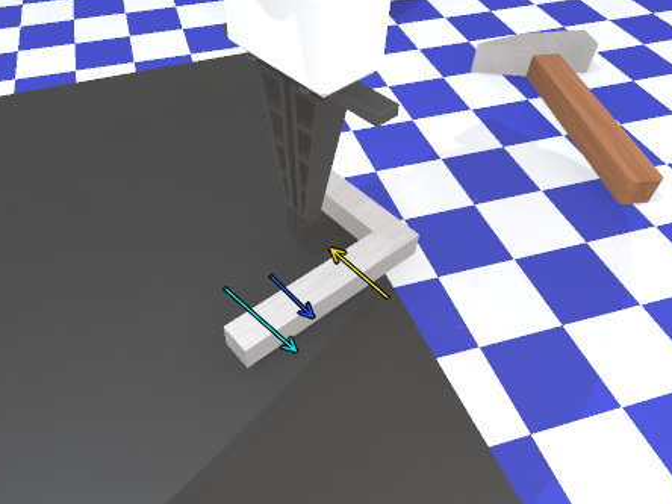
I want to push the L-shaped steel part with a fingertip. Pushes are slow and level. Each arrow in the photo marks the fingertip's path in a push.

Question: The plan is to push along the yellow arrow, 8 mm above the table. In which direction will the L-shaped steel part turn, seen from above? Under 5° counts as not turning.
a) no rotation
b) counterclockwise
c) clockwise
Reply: a
